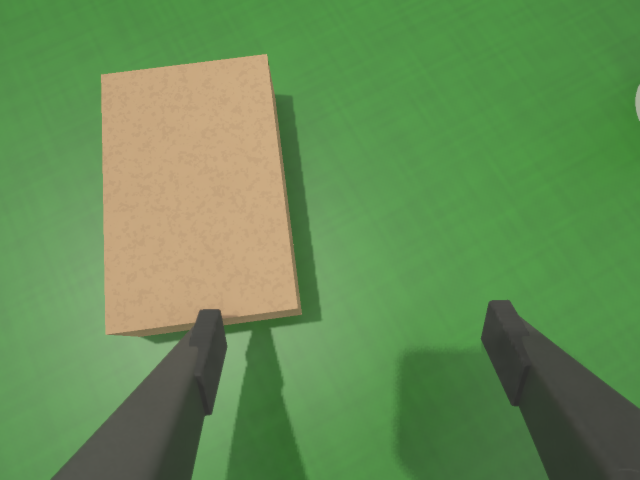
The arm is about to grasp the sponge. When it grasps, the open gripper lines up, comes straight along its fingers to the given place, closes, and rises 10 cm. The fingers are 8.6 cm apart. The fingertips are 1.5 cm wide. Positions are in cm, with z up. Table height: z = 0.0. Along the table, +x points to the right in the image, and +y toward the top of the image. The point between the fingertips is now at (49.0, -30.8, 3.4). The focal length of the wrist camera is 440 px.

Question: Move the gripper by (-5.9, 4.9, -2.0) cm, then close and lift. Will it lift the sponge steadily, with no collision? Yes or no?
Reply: Yes

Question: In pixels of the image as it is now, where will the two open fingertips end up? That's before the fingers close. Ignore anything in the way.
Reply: (97, 206) and (309, 199)
